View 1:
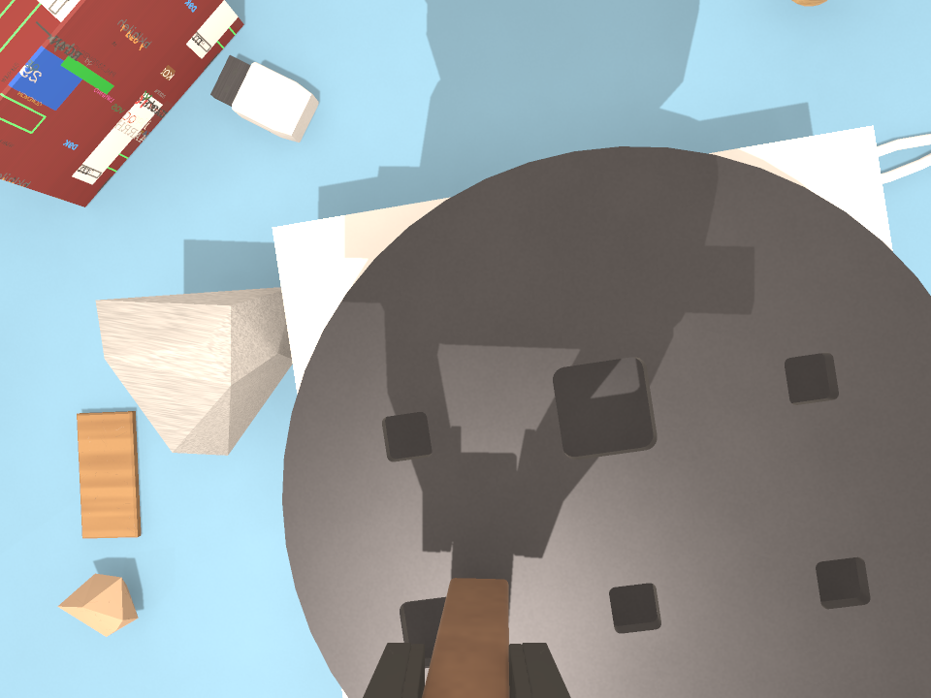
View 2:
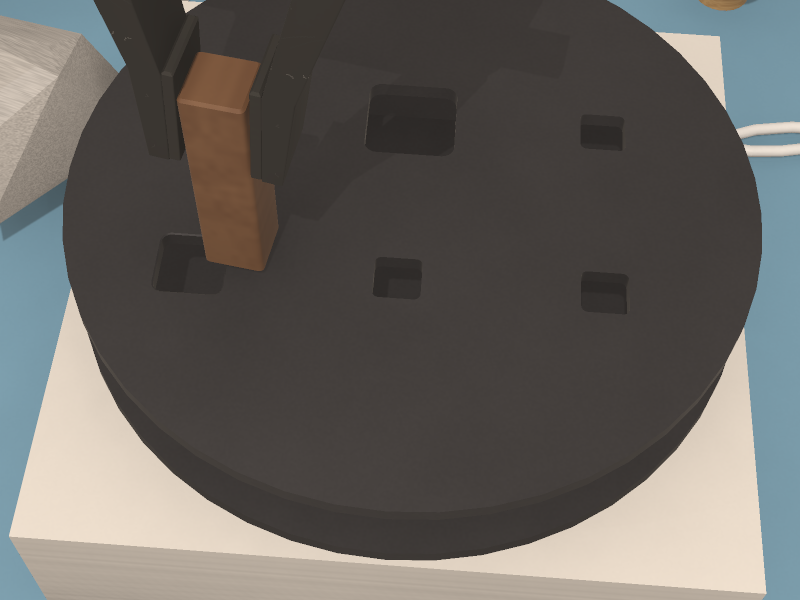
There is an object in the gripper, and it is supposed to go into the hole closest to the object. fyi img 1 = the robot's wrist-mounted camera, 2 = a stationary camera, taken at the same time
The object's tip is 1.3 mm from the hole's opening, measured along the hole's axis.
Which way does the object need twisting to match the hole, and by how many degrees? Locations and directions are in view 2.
Counterclockwise, 9°
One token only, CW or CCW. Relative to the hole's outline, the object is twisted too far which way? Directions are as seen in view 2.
CW
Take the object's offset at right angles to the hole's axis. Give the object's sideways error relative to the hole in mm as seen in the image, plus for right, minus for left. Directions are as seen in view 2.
+11.3 mm
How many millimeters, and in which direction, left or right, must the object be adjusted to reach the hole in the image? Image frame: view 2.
11.3 mm, left
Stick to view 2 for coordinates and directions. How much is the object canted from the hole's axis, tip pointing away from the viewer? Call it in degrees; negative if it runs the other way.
0
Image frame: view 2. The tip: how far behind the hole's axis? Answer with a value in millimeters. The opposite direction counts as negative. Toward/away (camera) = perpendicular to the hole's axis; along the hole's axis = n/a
+1.9
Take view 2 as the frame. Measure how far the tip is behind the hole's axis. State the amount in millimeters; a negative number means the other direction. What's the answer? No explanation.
+1.9
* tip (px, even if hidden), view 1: (479, 606)
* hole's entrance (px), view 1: (436, 632)
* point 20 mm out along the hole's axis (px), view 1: (423, 683)
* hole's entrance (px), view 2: (191, 263)
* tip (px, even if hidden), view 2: (242, 243)
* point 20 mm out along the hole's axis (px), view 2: (179, 205)
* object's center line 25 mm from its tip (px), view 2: (232, 169)
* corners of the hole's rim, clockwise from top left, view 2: (162, 233), (230, 237), (220, 294), (151, 289)
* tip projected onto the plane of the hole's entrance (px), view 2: (243, 247)
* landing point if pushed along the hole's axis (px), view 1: (479, 604)
